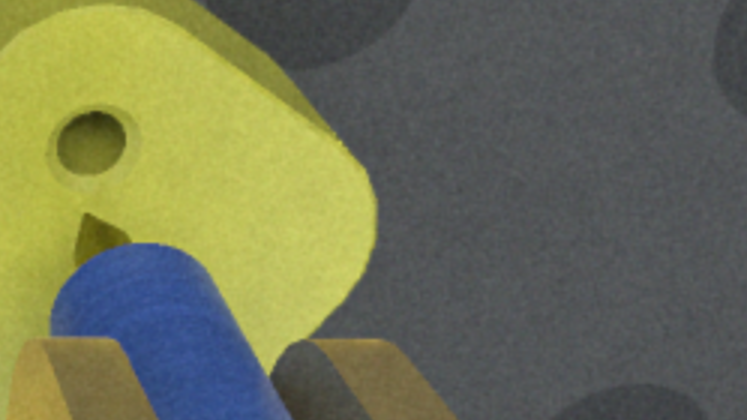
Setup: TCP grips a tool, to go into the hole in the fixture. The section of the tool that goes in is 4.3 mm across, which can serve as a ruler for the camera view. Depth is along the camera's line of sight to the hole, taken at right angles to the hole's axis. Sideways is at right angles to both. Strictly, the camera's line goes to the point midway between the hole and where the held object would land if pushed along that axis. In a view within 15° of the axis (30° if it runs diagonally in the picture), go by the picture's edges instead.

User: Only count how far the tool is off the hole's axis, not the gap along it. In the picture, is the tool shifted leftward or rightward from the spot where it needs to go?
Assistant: It's shifted leftward.
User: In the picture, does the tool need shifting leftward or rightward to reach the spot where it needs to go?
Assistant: It needs shifting rightward.
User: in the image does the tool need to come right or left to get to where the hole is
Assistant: right
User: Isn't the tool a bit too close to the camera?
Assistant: No
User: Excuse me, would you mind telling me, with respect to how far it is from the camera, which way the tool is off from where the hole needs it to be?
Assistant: Too far from the camera
